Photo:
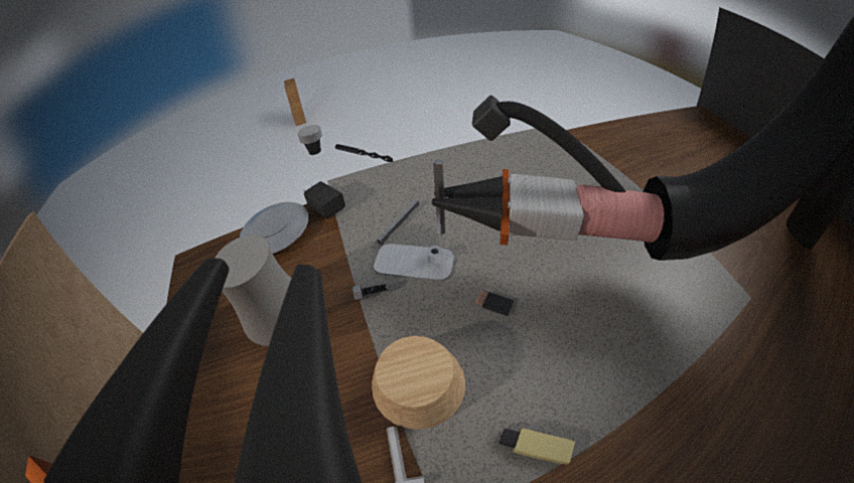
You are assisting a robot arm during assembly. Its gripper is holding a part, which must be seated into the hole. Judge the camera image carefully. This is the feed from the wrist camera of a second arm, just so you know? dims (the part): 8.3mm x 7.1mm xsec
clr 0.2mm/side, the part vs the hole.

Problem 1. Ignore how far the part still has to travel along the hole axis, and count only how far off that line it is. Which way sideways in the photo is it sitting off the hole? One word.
right

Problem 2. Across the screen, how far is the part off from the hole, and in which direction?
7.6 mm to the right

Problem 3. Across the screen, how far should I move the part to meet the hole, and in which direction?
7.6 mm to the left

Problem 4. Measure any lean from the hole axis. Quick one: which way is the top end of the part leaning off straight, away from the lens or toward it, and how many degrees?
Away from the lens, 2°
